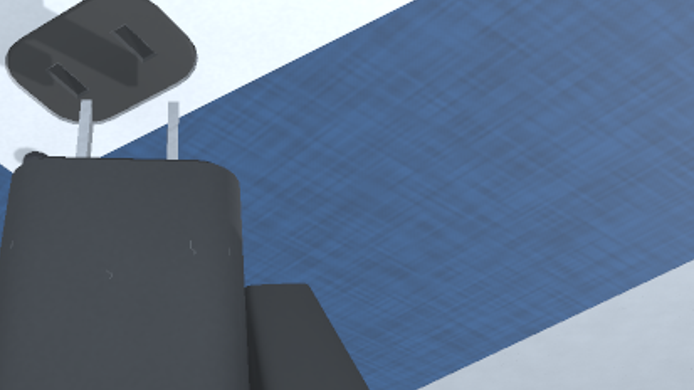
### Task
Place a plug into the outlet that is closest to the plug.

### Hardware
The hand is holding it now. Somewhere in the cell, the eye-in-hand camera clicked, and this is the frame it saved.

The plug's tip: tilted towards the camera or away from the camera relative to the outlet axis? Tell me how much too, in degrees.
0°
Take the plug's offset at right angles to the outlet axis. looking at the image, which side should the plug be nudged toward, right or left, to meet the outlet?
left
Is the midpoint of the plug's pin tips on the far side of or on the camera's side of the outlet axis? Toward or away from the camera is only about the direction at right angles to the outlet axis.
Far side
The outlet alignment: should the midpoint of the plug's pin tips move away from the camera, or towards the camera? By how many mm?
6 mm towards
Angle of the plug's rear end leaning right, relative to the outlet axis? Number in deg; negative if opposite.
-1
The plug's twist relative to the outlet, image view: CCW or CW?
CW
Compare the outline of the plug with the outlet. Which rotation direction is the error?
Clockwise
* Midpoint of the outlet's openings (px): (100, 62)
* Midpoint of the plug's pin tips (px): (130, 113)
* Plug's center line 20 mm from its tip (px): (124, 221)
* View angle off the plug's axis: 47°
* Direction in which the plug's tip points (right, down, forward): [0.05, -0.74, 0.67]
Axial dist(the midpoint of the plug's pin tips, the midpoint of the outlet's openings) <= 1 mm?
No
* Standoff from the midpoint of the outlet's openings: 5 mm
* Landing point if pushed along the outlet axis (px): (131, 91)
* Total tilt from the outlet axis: 1°
